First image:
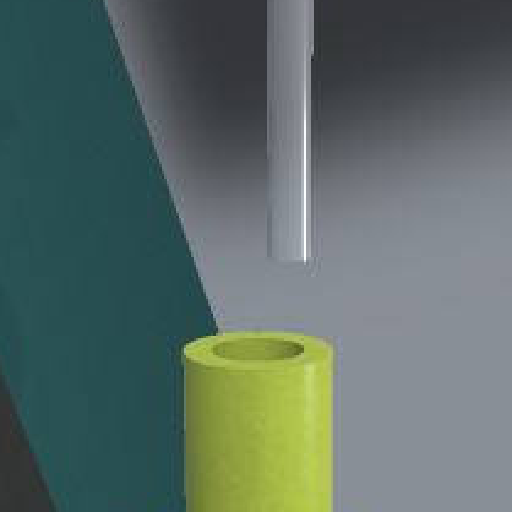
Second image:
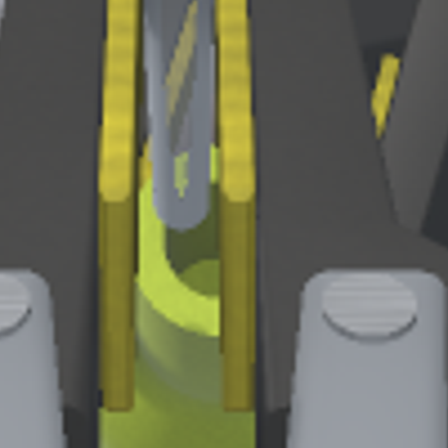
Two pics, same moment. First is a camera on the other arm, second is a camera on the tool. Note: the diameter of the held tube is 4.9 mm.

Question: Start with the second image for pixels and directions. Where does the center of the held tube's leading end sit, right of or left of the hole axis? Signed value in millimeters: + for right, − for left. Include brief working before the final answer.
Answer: Tip at (181, 201), hole at (221, 239)
Gap along the axis ≈ 10.5 mm
Pushed straight in, it lands at (181, 231)
Its miss has a component of 39.6 px left
Scale that way ≈ 11.0 px/mm
Offset = 39.6 / 11.0 = 3.6 mm
Final answer: -3.6

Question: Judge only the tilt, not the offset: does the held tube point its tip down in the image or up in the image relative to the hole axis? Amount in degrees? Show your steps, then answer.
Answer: Tip at (181, 201)
50 mm back along its center line: (178, 16)
If it were straight, that would be at (178, 16)
The difference has a component of 0.0 px down in the image
At about 13.9 px/mm, that's 0.0 / 13.9 = 0.0 mm
Its tail end leans asin(0.0 / 50) = 0° that way
Final answer: 0°

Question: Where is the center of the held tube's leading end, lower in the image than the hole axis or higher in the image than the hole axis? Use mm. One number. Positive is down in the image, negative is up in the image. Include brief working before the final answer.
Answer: Tip at (181, 201), hole at (221, 239)
Gap along the axis ≈ 10.5 mm
Pushed straight in, it lands at (181, 231)
Its miss has a component of 7.4 px up in the image
Scale that way ≈ 11.16 px/mm
Offset = 7.4 / 11.16 = 0.7 mm
Final answer: -0.7
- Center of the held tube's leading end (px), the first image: (289, 257)
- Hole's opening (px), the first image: (257, 349)
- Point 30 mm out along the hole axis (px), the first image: (256, 83)
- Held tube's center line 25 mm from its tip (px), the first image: (289, 31)
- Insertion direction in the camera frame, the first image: [0.00, 0.98, 0.22]
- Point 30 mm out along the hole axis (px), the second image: (225, 147)
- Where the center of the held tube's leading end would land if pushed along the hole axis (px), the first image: (289, 348)
